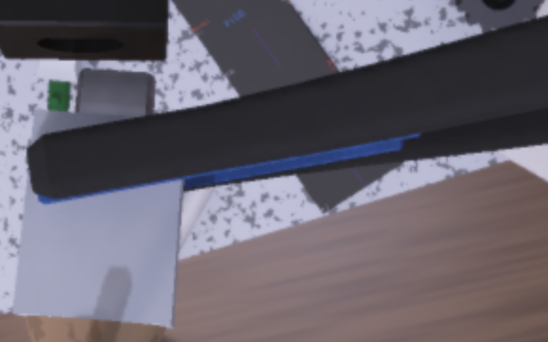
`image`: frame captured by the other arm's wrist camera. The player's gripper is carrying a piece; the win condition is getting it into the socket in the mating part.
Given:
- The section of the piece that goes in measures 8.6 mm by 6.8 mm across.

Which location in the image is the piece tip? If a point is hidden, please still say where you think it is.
(117, 74)
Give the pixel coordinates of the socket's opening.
(80, 44)
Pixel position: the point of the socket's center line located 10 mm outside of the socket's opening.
(77, 133)
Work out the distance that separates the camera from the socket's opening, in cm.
14.4 cm
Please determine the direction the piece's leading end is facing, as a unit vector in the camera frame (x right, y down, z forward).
[0.08, -0.94, 0.32]
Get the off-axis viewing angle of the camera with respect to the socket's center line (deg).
78°
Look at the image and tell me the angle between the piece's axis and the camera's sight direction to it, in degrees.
78°
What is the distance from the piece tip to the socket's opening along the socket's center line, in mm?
4 mm
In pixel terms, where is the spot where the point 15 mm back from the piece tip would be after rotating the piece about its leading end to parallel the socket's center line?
(114, 214)
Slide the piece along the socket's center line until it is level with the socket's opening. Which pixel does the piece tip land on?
(118, 40)
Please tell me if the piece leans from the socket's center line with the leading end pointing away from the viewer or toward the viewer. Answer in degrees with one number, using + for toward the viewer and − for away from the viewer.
-2
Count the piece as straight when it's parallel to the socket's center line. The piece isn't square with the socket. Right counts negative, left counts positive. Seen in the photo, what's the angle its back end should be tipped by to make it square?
-4°
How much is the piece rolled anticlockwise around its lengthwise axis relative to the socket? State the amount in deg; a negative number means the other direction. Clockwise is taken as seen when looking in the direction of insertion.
+2
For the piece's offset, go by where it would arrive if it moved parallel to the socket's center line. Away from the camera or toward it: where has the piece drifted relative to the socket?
Toward it
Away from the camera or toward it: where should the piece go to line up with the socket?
Away from it
